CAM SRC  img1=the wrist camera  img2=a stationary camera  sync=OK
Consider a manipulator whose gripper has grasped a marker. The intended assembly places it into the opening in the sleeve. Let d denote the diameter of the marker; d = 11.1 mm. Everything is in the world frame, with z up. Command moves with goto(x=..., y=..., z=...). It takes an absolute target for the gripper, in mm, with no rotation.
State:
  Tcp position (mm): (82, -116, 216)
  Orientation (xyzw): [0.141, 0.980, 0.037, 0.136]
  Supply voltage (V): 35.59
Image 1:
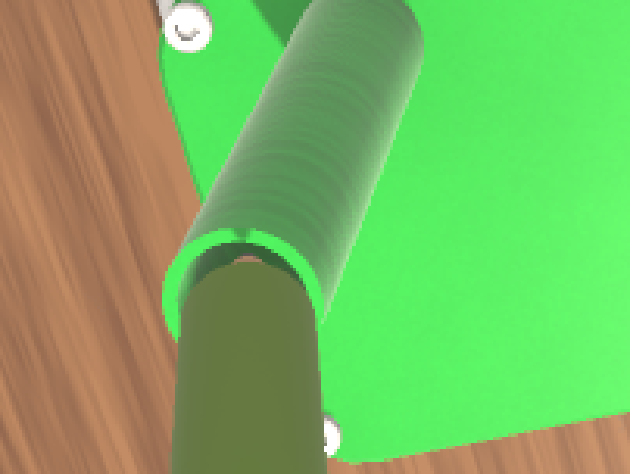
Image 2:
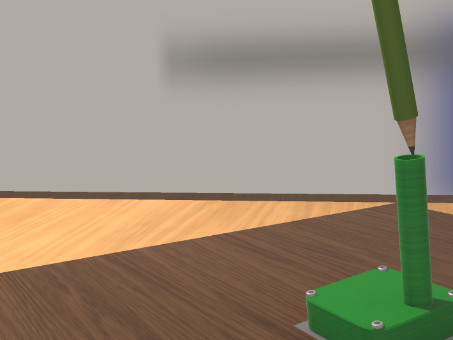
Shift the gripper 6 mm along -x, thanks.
goto(x=76, y=-116, z=216)
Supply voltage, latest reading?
35.59 V
